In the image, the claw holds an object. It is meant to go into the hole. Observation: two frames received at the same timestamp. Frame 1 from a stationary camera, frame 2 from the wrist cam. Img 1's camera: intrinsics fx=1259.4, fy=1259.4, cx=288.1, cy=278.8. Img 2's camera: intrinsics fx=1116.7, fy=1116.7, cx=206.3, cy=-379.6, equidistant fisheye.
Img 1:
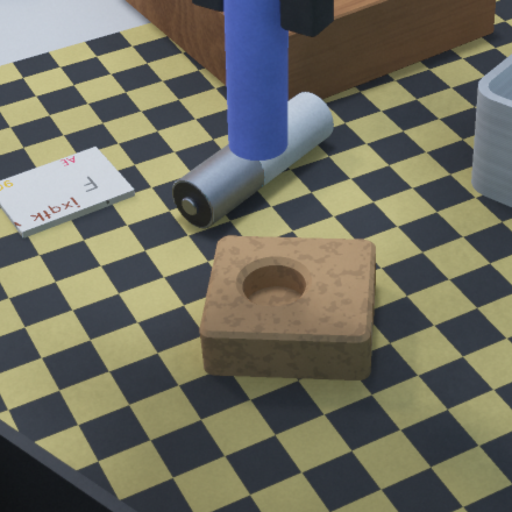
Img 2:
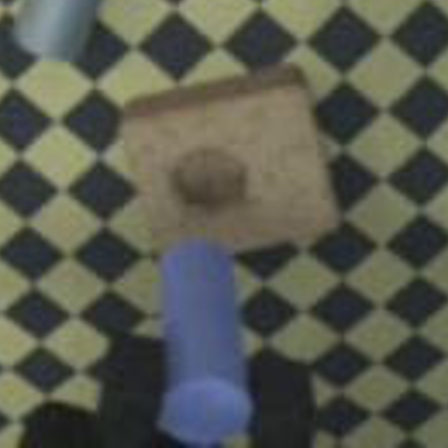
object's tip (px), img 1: [258, 143]
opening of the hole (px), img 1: [273, 280]
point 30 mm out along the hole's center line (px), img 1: [267, 173]
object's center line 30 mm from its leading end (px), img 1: [256, 16]
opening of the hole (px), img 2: [211, 183]
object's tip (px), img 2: [196, 269]
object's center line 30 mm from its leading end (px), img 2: [202, 374]
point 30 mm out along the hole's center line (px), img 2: [212, 264]
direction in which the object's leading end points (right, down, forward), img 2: [-0.04, 0.01, 1.00]
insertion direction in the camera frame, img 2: [0.00, 0.00, 1.00]
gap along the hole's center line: 35.5 mm
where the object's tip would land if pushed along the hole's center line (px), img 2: [198, 172]
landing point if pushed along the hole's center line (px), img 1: [266, 271]
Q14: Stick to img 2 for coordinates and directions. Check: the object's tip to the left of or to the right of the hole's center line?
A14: left
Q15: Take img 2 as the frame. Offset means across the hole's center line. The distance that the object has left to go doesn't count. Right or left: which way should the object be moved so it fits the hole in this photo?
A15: right
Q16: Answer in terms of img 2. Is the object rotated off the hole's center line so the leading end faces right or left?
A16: left
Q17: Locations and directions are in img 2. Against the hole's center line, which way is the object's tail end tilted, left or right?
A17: right
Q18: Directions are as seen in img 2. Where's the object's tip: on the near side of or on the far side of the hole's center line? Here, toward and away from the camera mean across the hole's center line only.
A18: near side
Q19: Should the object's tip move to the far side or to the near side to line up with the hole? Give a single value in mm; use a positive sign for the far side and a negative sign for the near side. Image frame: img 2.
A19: 2.5
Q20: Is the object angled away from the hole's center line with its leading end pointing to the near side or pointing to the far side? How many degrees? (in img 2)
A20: far side, 1 degree
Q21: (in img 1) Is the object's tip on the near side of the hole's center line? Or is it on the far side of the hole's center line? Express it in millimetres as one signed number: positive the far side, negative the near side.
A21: 3.4
